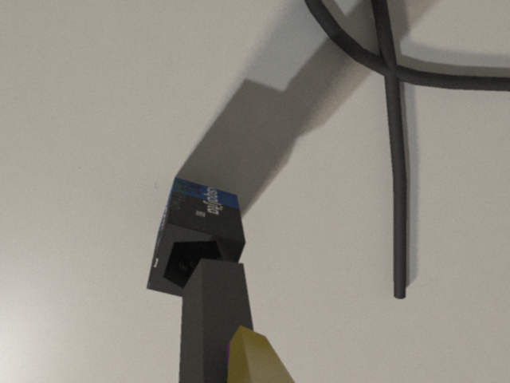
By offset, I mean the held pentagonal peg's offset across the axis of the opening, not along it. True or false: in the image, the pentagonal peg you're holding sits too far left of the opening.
False
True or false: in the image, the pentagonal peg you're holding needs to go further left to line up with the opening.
True
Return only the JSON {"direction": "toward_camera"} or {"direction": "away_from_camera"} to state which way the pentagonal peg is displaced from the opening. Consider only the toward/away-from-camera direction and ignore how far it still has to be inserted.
{"direction": "away_from_camera"}
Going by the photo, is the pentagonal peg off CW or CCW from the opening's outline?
It's off 10° CW.
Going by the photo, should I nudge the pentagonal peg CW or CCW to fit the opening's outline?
Nudge it 10° CCW.
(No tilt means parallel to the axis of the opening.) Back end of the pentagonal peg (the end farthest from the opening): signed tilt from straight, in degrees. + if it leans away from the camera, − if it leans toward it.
5°
